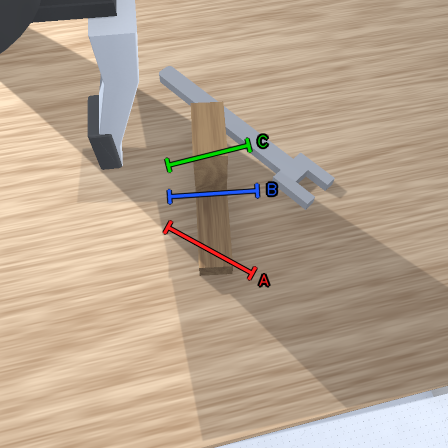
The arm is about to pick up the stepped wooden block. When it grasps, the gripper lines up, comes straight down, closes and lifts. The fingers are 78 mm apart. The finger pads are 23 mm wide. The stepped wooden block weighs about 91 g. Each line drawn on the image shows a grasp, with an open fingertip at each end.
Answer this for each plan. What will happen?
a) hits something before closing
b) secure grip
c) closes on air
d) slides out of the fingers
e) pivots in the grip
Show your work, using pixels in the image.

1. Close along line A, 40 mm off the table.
Open fingertips: [167, 227] and [252, 273]
Way in: clear.
Between the pads: nothing. They close 22 mm short of it.
Answer: c
